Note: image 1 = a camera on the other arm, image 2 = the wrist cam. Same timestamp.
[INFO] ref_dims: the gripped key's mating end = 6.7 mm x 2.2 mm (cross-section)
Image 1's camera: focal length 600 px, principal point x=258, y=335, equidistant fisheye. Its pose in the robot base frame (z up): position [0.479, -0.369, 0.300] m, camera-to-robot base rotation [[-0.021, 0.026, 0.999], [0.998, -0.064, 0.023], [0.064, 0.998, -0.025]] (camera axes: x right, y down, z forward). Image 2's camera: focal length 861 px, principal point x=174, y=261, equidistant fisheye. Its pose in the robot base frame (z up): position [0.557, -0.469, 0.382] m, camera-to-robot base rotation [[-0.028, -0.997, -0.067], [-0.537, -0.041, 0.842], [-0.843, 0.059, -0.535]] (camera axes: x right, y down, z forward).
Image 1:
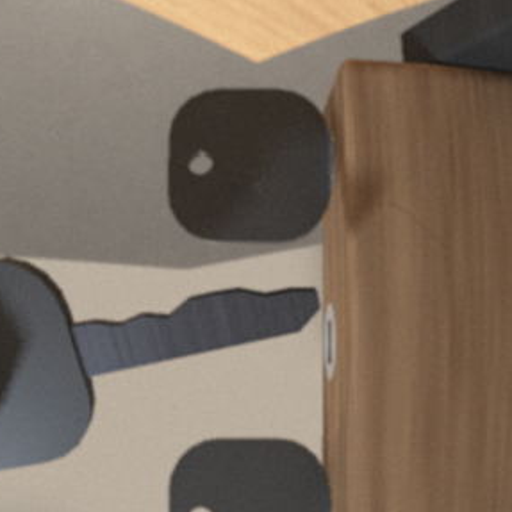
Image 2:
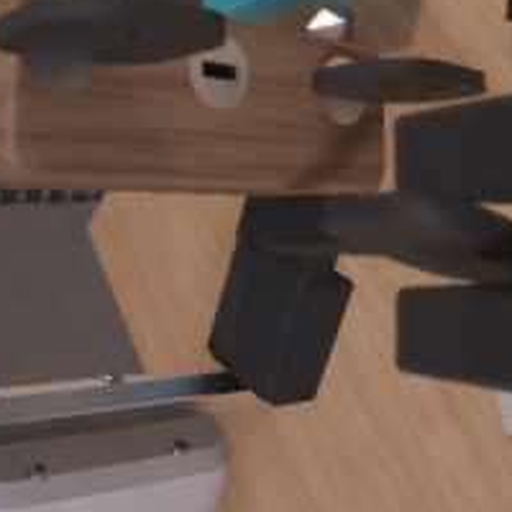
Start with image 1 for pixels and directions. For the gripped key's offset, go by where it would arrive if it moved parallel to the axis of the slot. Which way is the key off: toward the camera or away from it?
Toward the camera, 28.3 mm.
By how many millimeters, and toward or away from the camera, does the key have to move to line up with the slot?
28.3 mm away from the camera.
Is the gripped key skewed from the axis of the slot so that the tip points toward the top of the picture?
yes
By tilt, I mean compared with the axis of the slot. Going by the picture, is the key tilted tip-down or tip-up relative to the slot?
tip-up
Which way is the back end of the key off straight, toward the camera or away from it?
Away from the camera, by 2°.
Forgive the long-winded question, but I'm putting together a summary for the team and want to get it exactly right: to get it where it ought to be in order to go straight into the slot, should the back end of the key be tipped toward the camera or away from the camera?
Toward
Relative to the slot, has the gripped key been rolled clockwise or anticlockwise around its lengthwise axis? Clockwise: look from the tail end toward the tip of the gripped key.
clockwise
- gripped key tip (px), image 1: x=318, y=297
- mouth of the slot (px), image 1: x=329, y=341
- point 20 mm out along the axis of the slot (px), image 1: x=208, y=341
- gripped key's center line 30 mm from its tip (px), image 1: x=75, y=350
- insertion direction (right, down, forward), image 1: [1.00, 0.00, 0.02]
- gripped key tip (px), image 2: x=268, y=244
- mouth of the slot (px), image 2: x=219, y=71
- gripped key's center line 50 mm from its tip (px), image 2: x=487, y=242
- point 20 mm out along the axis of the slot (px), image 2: x=305, y=53
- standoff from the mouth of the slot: 5.4 mm
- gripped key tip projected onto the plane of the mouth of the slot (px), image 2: x=246, y=243
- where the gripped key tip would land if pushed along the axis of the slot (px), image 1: x=362, y=298
